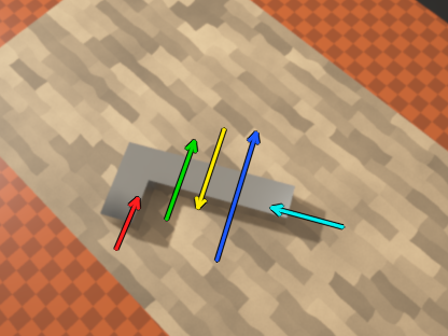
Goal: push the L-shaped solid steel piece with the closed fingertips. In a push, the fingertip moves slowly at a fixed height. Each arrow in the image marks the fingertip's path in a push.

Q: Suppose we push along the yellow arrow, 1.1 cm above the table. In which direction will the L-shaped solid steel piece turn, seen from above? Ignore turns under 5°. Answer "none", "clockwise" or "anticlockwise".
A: clockwise
